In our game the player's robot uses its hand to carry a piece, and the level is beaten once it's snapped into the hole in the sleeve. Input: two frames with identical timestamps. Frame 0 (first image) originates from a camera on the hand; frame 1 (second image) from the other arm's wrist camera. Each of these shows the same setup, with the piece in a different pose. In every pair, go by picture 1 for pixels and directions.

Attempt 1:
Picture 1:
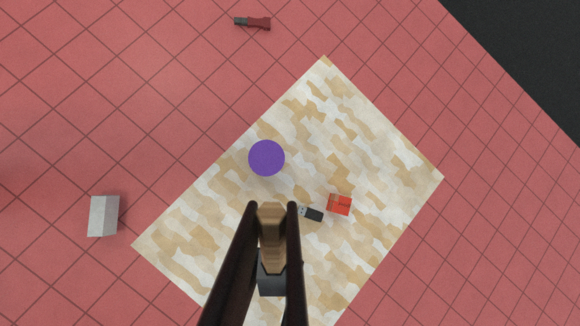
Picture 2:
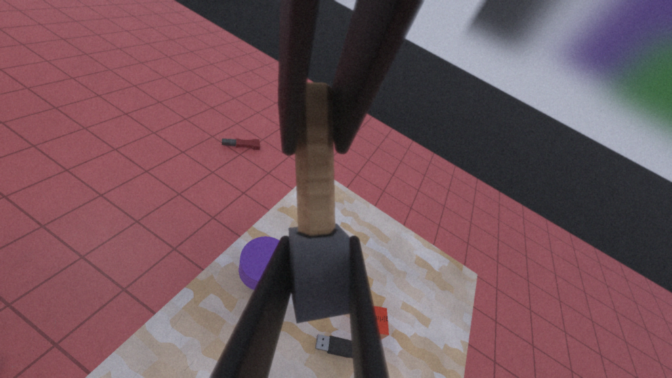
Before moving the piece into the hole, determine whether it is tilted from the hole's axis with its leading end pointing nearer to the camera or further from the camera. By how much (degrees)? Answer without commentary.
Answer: 0°

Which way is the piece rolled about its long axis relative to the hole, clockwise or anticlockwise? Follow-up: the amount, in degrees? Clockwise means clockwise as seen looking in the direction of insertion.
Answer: 0°
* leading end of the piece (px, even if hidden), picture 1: (274, 263)
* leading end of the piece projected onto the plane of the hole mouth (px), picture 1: (274, 263)

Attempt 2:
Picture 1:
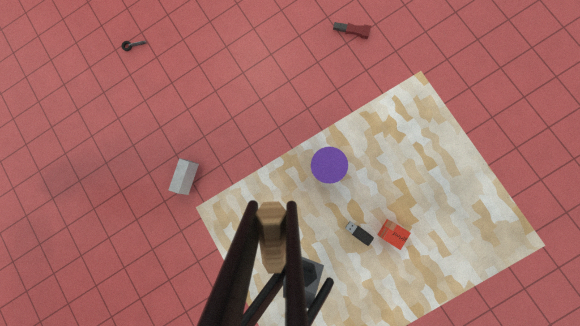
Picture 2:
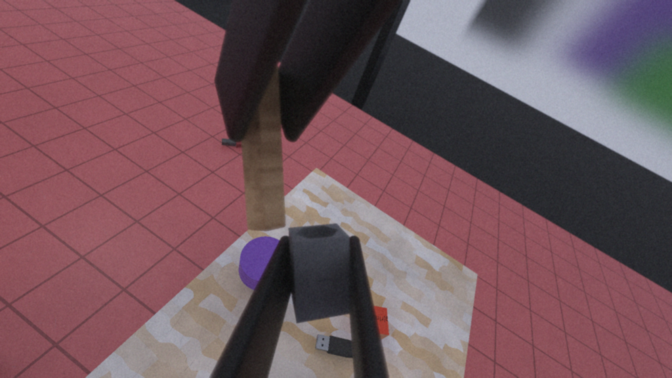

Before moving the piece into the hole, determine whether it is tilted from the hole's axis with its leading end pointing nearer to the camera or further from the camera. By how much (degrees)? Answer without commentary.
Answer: 0°
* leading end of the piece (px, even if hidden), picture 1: (274, 263)
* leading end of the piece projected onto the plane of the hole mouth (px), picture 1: (274, 266)

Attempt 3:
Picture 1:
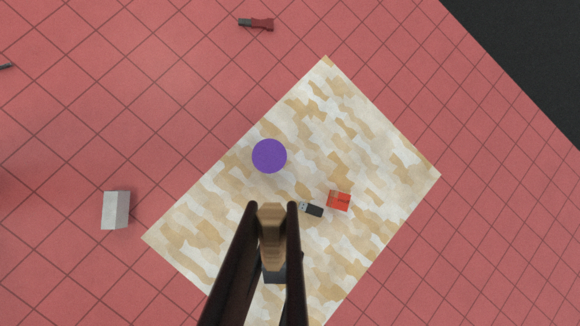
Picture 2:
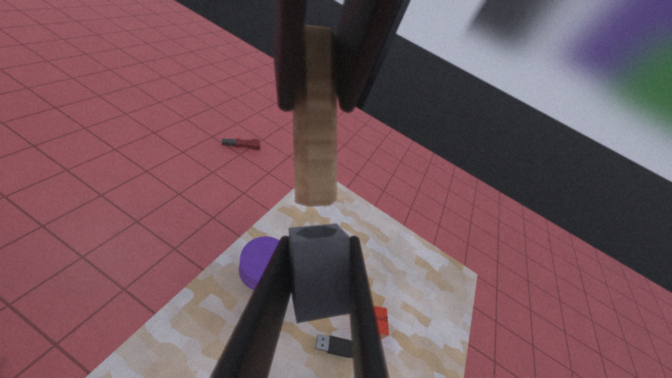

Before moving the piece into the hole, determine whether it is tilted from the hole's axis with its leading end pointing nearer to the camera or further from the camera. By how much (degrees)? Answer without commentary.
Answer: 1° further

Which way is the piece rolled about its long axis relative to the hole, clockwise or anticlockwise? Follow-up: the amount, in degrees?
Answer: 1° anticlockwise
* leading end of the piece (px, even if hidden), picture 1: (273, 260)
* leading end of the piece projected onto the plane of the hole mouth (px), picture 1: (274, 269)

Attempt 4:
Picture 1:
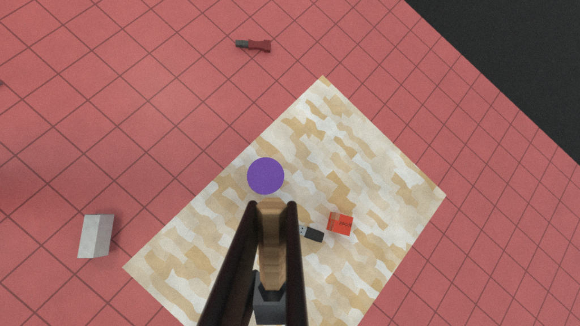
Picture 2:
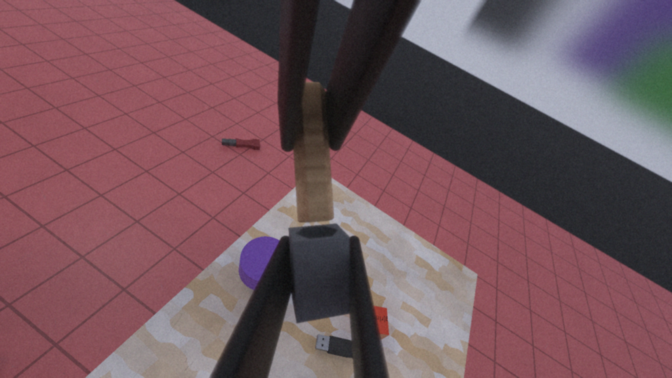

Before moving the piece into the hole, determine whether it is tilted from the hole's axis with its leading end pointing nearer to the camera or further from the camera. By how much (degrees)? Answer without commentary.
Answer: 12° nearer

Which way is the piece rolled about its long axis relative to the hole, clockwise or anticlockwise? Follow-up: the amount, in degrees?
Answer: 0°
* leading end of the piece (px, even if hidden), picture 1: (272, 280)
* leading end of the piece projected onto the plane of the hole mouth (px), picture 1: (273, 283)
